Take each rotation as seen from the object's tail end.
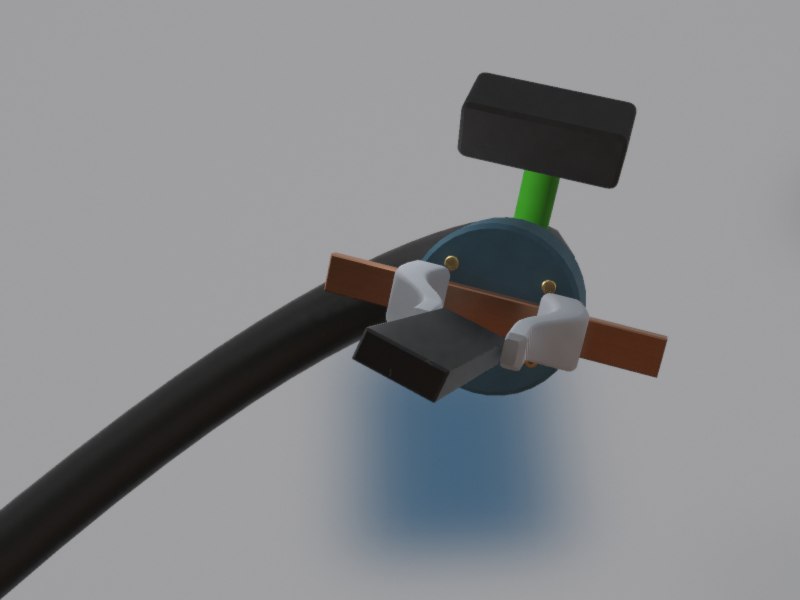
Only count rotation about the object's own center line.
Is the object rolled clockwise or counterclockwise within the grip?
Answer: Counterclockwise
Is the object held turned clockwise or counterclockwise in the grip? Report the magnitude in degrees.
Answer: 12° counterclockwise
